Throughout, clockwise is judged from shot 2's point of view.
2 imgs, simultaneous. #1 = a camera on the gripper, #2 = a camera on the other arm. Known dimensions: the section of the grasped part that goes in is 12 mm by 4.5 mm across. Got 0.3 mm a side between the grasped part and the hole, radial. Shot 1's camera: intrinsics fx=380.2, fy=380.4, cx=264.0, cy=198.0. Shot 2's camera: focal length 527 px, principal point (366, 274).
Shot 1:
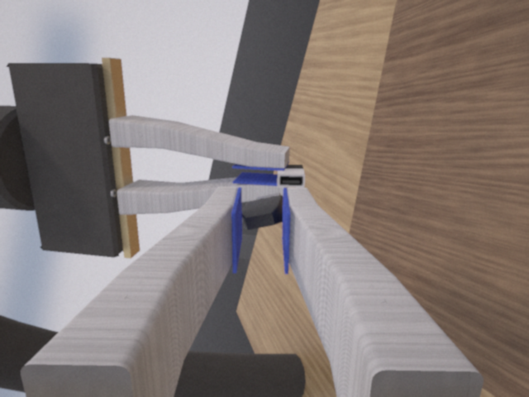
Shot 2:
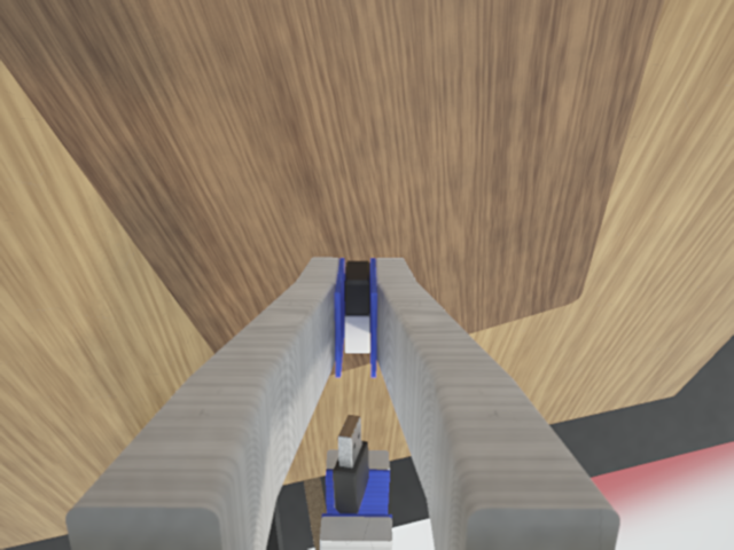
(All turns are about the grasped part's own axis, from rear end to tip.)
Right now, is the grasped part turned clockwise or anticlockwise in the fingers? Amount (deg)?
14° clockwise
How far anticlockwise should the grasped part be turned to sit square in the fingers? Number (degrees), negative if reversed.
14
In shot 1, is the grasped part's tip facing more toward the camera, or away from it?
Away
